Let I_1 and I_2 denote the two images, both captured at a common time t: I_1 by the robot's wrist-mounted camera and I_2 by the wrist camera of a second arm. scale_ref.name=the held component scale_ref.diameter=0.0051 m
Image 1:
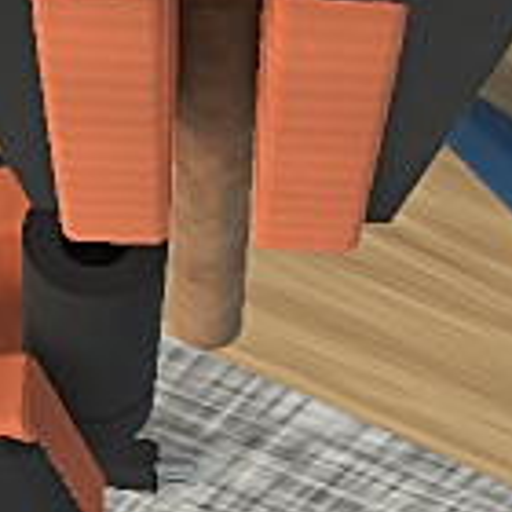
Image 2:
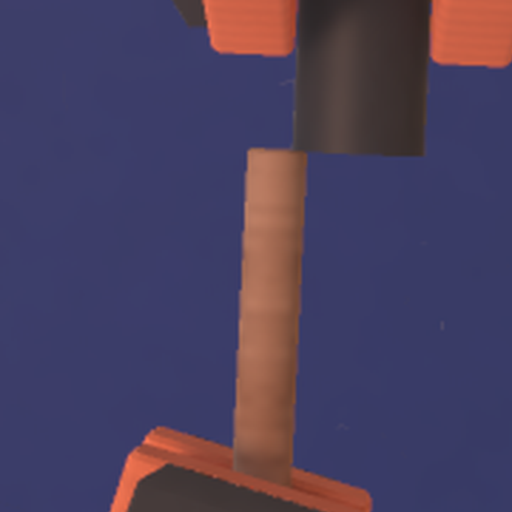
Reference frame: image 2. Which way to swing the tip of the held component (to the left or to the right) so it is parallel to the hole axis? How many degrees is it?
0.2 degrees left
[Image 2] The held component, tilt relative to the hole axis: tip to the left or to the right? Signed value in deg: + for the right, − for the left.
0.2
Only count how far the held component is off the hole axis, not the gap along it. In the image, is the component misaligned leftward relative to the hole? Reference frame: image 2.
Yes
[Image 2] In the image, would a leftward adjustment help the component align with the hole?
No
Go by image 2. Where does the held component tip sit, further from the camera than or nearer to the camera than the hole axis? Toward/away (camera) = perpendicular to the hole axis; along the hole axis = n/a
Further
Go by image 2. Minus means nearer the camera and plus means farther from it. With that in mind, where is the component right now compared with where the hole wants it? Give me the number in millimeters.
+8.6 mm
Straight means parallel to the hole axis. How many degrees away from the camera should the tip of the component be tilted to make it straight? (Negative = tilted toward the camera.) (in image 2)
-2.6°
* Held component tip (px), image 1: (207, 322)
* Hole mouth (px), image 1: (95, 235)
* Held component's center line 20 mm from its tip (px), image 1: (214, 158)
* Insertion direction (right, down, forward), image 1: [-0.11, 0.46, 0.88]
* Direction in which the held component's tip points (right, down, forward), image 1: [-0.07, 0.46, 0.88]
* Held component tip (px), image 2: (277, 149)
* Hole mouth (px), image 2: (358, 152)
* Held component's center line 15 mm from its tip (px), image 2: (269, 325)
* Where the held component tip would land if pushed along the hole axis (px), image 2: (277, 146)
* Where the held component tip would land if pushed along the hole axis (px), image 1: (207, 324)
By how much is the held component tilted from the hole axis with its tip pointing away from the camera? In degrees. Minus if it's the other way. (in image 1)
0.2
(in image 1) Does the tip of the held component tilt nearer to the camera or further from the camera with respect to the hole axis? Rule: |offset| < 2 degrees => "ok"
ok
